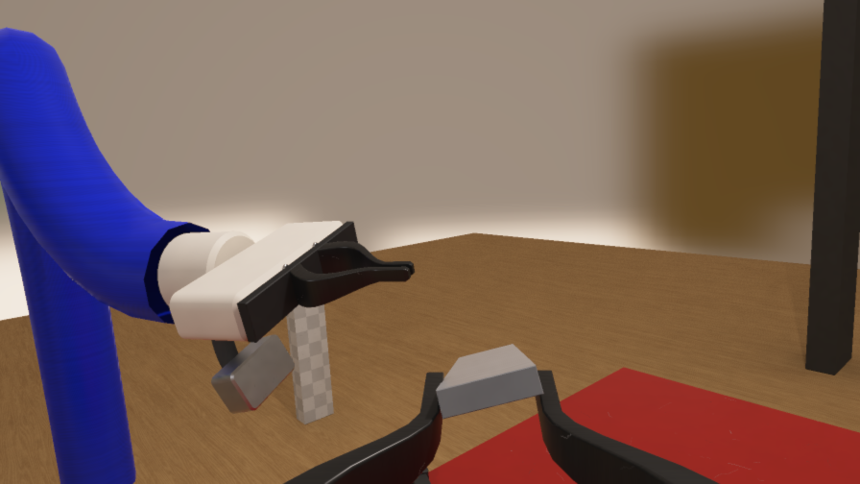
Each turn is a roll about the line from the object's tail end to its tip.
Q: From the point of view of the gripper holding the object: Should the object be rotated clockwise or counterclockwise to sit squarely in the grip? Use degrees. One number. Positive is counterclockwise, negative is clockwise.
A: -13
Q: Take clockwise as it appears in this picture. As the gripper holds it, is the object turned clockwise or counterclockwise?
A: counterclockwise
